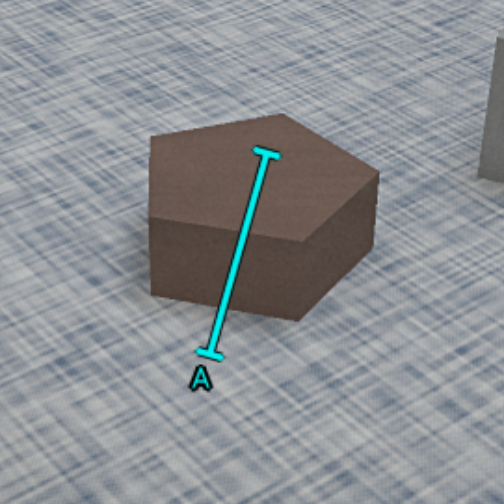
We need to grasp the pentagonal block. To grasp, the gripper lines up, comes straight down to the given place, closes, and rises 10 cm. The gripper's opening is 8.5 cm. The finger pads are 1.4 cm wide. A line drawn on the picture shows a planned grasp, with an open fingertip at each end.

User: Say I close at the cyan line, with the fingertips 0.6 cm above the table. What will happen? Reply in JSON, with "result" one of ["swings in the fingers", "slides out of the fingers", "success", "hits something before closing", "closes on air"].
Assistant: {"result": "success"}
